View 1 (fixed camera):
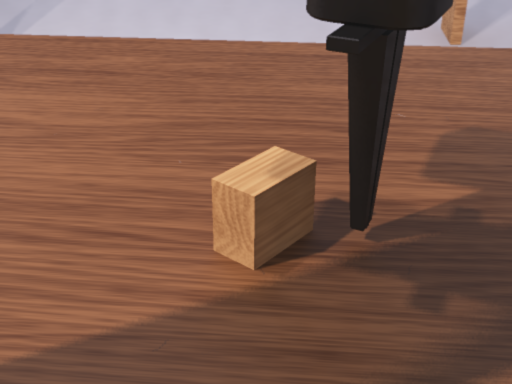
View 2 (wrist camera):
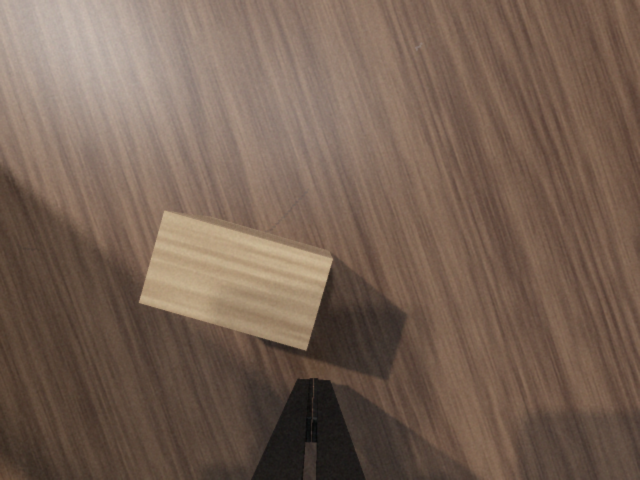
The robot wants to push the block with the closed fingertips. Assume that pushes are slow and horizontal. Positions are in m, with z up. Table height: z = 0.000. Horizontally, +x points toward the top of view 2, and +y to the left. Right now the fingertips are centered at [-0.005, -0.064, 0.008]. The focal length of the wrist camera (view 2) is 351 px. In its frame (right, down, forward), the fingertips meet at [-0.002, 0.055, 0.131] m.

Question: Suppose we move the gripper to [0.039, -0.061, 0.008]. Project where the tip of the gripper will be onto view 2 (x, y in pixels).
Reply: [304, 269]

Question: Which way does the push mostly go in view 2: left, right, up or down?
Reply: up

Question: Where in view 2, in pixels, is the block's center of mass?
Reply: [250, 272]

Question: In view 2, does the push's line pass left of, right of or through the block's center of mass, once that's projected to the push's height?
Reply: Right of it

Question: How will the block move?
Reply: It slides, and turns counterclockwise by about 35° (seen from above).
